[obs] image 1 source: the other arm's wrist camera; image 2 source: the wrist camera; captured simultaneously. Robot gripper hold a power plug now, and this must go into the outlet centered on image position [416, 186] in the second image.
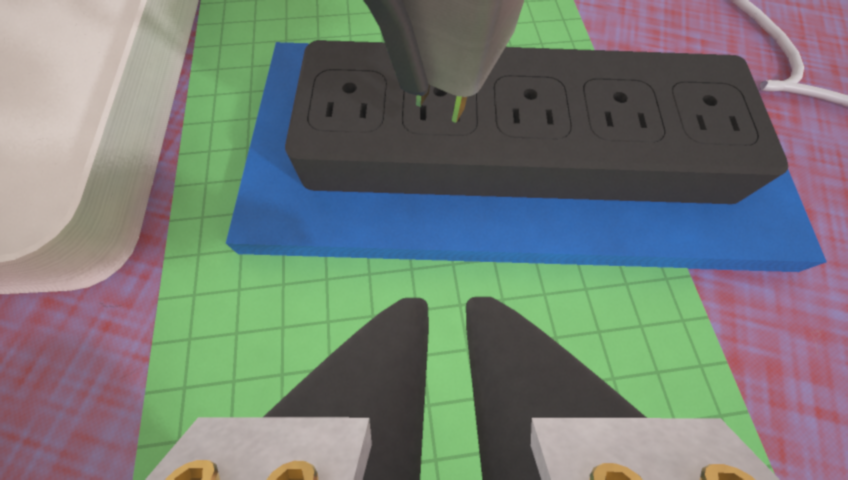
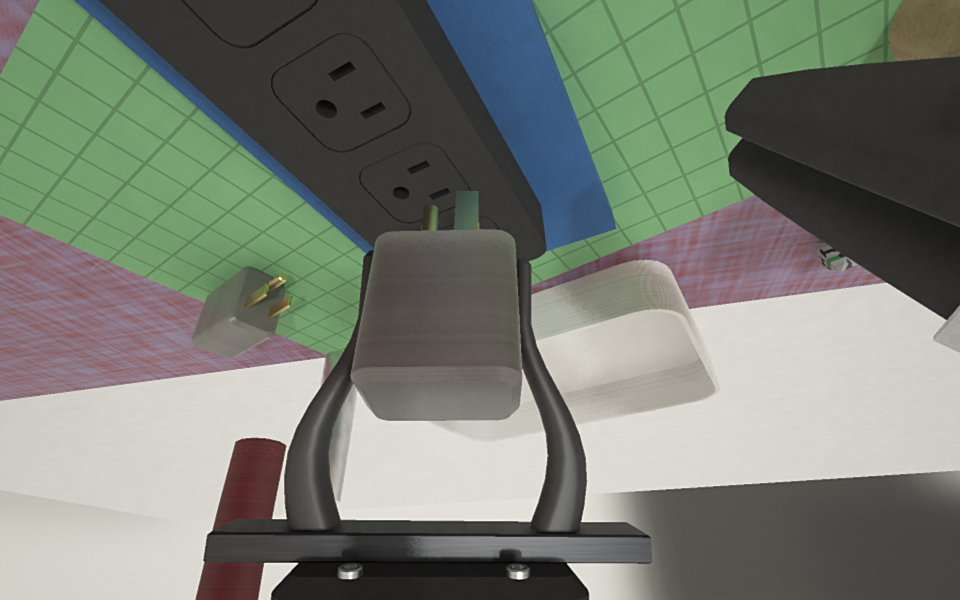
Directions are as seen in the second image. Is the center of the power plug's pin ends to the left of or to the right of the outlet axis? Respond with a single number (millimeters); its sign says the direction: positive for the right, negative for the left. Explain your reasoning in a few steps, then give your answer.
Tip at (451, 209), outlet at (416, 186)
Gap along the axis ≈ 17.8 mm
Pushed straight in, it lands at (452, 167)
Its miss has a component of 34.9 px to the right
Scale that way ≈ 3.14 px/mm
Offset = 34.9 / 3.14 = 11.1 mm
Answer: +11.1
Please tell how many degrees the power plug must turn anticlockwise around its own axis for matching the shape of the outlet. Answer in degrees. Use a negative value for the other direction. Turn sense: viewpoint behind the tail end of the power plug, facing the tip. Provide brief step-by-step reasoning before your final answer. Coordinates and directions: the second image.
Across its tip, its midline runs from (423, 209) to (479, 208)
Matched to the outlet, that would run from (427, 218) to (476, 199)
So it's rolled about 25° clockwise
Answer: +25
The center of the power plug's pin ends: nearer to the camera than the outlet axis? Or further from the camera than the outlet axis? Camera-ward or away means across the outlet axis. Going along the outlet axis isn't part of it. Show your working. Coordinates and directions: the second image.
The second image: tip at (451, 209), outlet at (416, 186)
The first image: tip at (446, 97), outlet at (440, 102)
Let g be the gap along the axis, d the offset away from the second image's camera, and s the offset to the right in the second image
s ≈ 11.1 mm
In the second image it looks 5.2 mm out along the axis: 0.69 g + 0.73 d - 0.04 s = 5.2
In the first image it looks 2.1 mm across the axis (right is positive): -0.86 d - 0.52 s = 2.1
Solving: g = 17.9 mm, d = -9.2 mm
Answer: Nearer
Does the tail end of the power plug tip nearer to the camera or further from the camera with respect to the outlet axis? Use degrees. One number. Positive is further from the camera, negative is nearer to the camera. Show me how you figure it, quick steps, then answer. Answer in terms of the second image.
If it were straight, the power plug would be seen about 46° from end-on
It's seen about 43° from end-on
Its tail end leans 46 - 43 = 3° nearer to the camera, so its tip points further from the camera
Answer: -3
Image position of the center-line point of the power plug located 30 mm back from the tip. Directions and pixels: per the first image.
(461, 11)
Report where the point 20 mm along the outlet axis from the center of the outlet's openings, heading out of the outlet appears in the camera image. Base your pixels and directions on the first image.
(443, 59)
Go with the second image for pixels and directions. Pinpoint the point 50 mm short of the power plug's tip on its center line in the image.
(441, 360)
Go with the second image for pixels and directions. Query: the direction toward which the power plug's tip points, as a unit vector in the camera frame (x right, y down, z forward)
[0.01, -0.81, 0.58]
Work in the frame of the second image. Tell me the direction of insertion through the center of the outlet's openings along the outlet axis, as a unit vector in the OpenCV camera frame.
[-0.02, -0.84, 0.55]
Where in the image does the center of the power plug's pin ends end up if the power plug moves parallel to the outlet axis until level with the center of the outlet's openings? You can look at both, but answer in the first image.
(443, 133)
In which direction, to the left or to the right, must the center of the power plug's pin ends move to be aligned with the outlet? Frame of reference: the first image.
Left
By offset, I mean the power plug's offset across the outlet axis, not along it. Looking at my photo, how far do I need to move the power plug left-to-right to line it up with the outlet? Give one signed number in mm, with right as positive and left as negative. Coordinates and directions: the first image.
-2.2 mm
